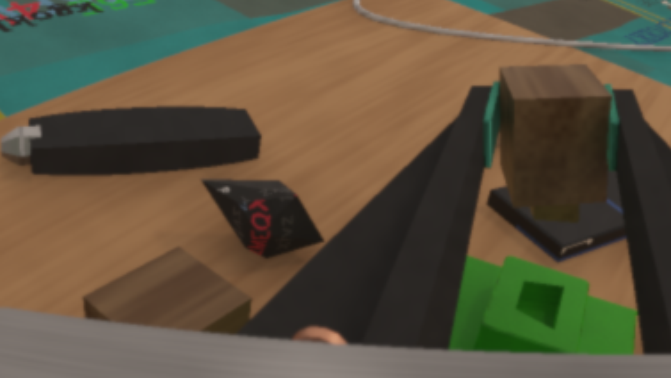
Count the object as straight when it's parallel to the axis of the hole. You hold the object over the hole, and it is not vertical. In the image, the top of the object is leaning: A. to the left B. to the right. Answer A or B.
A

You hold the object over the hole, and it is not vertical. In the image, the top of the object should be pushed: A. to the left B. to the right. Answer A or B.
B

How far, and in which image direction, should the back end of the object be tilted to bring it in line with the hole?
16° to the right

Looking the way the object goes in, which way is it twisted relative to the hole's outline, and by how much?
Counterclockwise, 18°

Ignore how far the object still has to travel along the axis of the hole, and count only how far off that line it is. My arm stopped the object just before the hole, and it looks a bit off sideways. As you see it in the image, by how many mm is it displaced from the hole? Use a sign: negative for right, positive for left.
+4.4 mm
